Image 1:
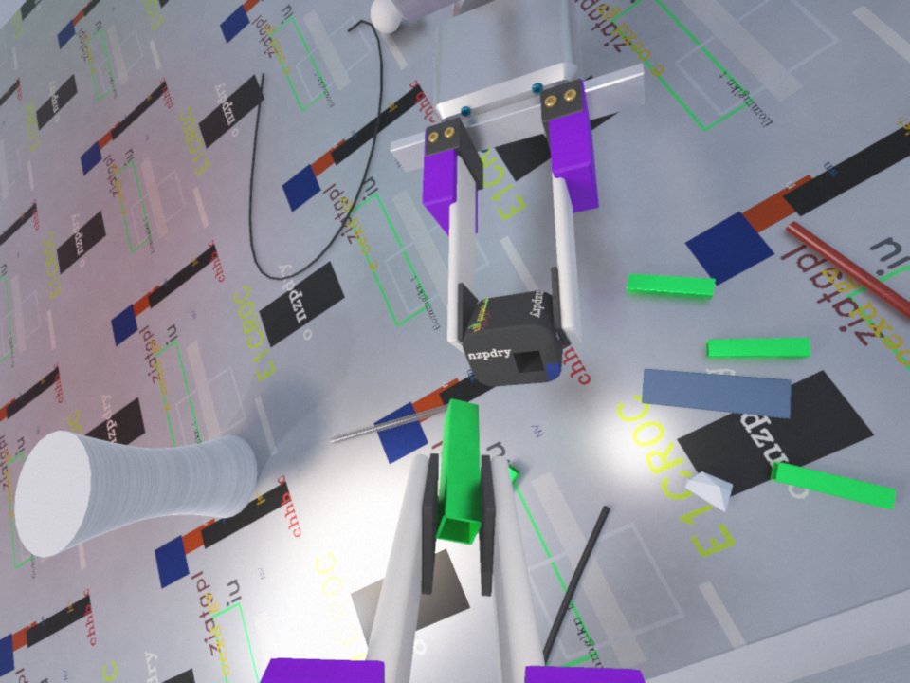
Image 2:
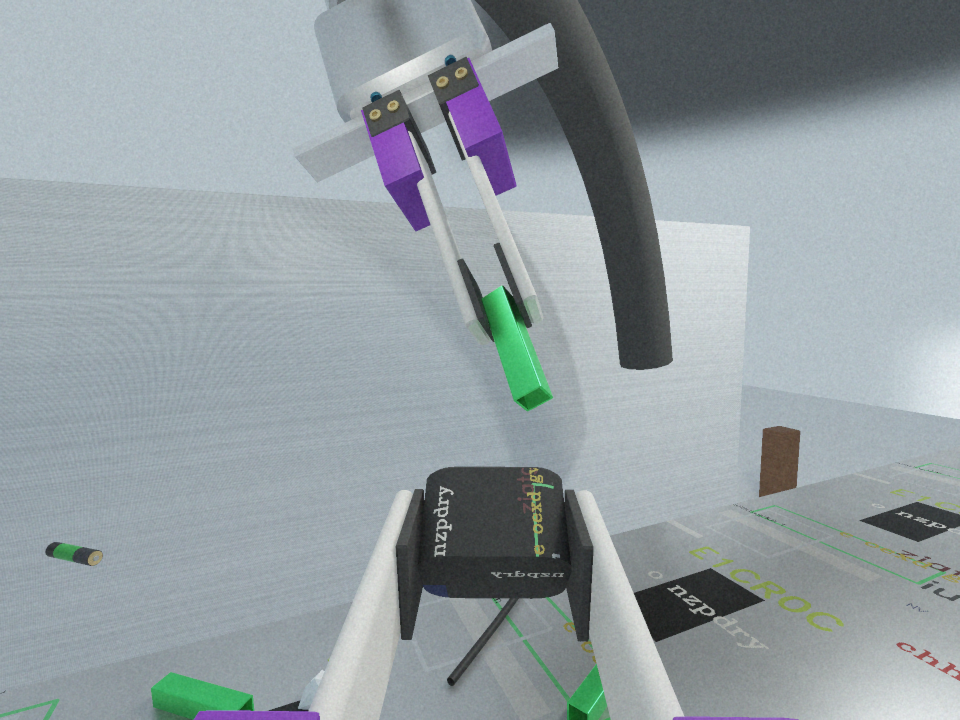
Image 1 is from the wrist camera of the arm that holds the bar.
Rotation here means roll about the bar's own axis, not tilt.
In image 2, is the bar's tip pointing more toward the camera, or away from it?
Toward
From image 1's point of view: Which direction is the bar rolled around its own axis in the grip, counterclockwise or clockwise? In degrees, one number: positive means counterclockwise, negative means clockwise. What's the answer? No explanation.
-13
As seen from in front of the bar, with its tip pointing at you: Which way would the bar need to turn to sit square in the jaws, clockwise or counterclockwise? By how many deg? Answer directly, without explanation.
Clockwise, 13 degrees
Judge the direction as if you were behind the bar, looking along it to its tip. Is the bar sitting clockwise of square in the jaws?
Yes
